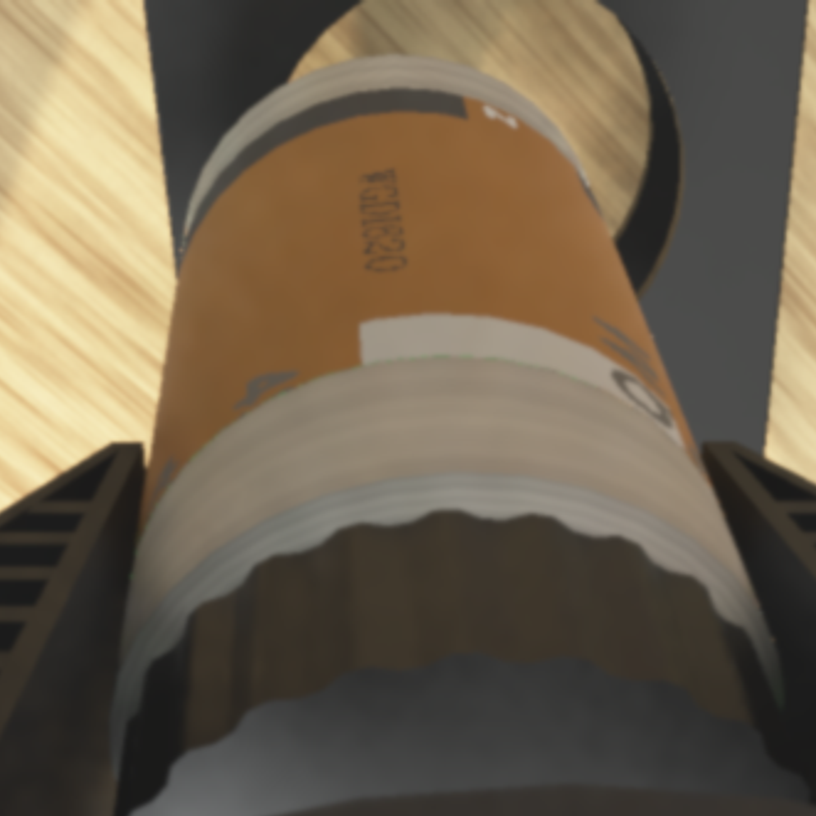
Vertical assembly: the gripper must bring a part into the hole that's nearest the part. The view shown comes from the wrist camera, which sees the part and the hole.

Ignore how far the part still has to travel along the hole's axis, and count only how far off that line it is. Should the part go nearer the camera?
Yes
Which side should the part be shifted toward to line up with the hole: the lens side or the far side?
the lens side
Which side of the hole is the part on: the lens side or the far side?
the far side
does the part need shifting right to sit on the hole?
yes
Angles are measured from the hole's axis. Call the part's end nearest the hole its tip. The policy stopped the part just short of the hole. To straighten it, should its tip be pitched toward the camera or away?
Its tip should be pitched away from the camera.
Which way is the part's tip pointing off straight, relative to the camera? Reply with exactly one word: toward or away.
toward
